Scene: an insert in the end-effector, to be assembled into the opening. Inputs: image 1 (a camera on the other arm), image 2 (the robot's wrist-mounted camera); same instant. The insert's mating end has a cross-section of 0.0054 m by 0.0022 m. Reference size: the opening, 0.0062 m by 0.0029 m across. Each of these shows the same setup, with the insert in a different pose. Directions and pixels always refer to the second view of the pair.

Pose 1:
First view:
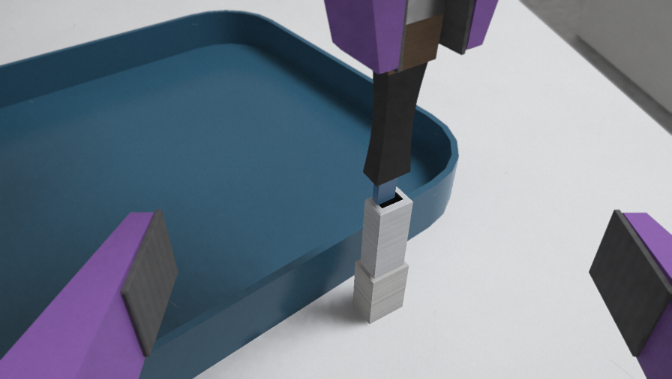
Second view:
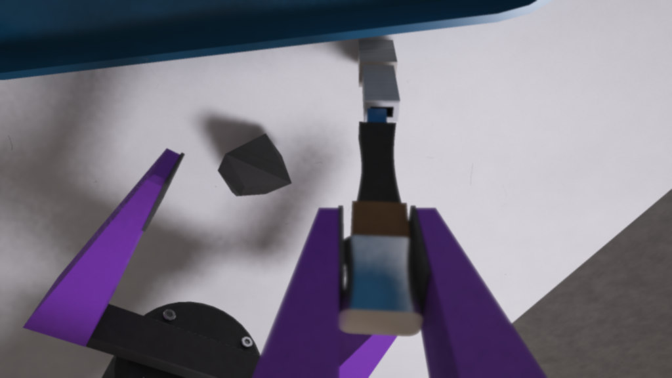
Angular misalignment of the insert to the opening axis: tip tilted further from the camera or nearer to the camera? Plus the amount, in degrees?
3.4° nearer
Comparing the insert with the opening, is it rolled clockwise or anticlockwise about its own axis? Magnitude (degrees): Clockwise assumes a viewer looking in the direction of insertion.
0.0°
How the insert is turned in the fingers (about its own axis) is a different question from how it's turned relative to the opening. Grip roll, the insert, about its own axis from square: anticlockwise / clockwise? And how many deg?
0.2° anticlockwise
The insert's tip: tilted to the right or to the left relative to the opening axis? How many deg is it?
2.5° right
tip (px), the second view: (376,111)
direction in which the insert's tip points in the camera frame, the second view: [0.06, -0.69, 0.72]

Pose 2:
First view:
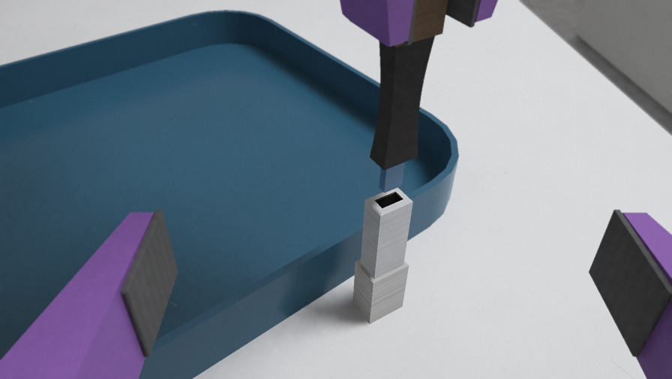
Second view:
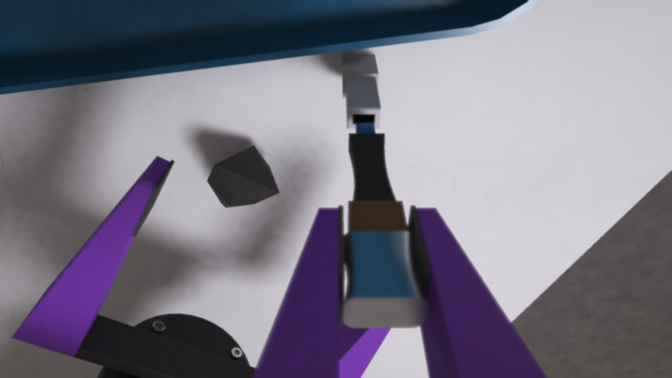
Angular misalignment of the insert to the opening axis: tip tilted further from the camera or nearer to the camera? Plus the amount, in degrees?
0.0°
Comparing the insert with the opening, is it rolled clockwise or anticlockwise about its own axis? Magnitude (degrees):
0.0°
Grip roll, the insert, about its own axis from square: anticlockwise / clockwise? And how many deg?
0.0°
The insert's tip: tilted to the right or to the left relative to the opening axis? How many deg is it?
0.0°
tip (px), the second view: (364,126)
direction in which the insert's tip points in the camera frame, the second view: [0.00, -0.60, 0.80]

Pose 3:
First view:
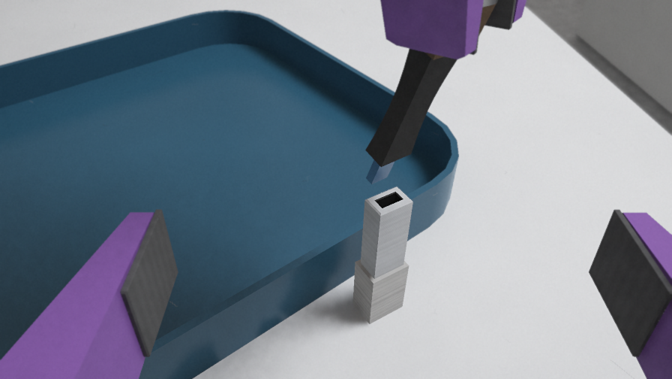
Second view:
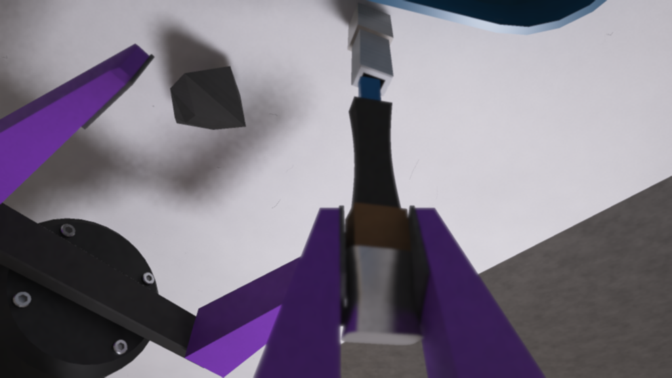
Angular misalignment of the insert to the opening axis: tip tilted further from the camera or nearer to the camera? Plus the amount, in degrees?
15.7° nearer
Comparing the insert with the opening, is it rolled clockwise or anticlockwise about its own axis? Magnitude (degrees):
7.0° anticlockwise
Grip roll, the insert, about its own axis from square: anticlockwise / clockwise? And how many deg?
12.8° clockwise
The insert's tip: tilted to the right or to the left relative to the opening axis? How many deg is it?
0.3° left
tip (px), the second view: (368,80)
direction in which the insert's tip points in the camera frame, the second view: [0.00, -0.85, 0.52]

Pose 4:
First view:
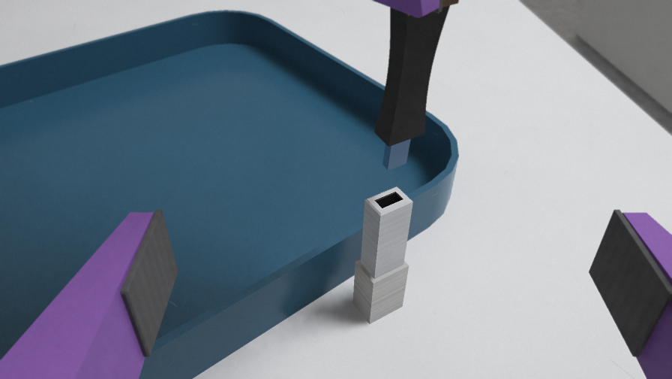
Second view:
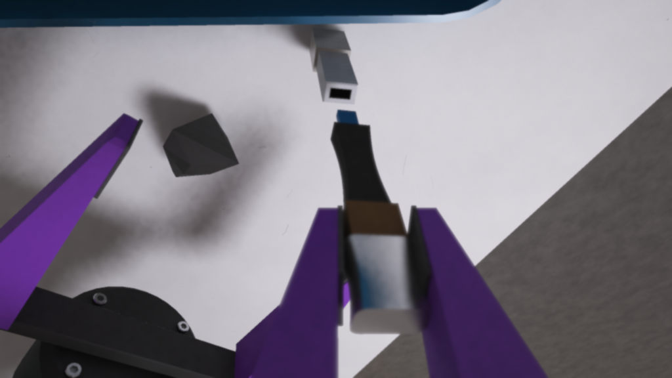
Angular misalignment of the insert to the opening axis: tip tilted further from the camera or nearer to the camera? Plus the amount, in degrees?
3.1° nearer
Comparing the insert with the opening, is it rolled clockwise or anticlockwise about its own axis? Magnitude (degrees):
1.3° clockwise
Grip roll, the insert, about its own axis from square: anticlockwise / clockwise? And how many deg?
10.6° clockwise
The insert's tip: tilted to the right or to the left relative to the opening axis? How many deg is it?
1.3° right
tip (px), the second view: (345,113)
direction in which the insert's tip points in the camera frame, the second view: [-0.10, -0.68, 0.73]

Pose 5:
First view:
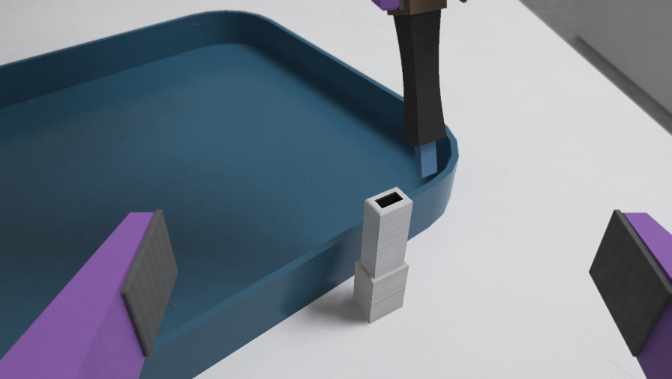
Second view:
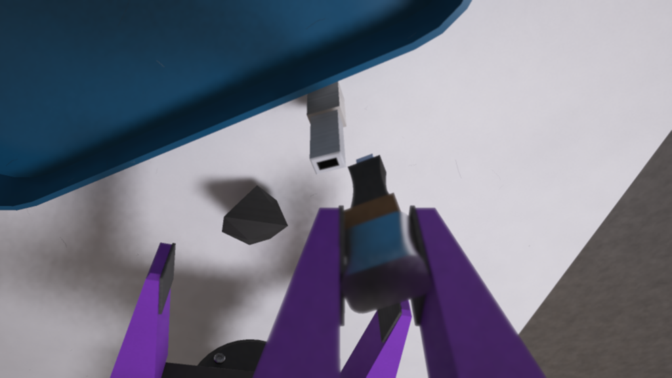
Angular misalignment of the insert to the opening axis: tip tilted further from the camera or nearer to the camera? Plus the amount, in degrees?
20.8° further
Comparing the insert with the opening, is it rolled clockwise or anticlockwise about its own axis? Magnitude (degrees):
5.1° anticlockwise
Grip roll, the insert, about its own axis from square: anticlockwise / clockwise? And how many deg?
21.8° anticlockwise
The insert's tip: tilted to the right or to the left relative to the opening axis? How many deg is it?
0.8° right
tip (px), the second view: (365,159)
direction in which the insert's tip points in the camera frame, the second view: [0.01, -0.38, 0.93]

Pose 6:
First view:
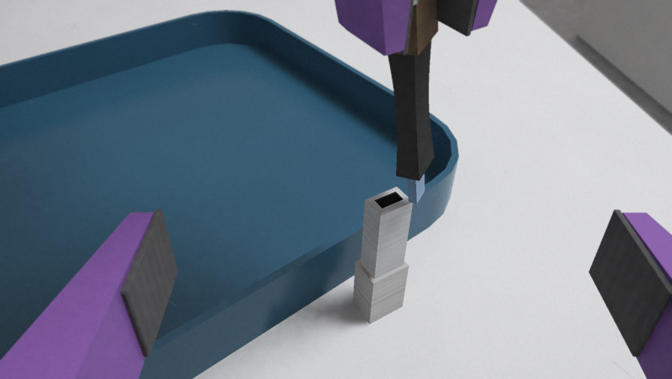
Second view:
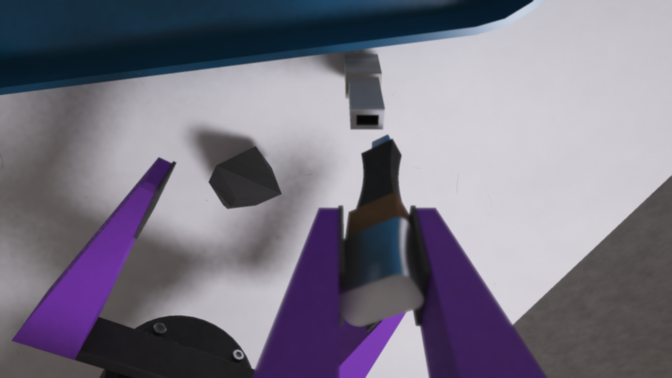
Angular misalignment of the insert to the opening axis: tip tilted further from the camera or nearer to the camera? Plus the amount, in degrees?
7.4° further
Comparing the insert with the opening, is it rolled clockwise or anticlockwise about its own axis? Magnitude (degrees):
30.5° anticlockwise
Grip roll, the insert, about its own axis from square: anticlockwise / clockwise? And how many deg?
30.2° anticlockwise
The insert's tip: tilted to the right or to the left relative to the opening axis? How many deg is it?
4.5° right
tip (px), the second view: (381,140)
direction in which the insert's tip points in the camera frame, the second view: [0.10, -0.51, 0.86]
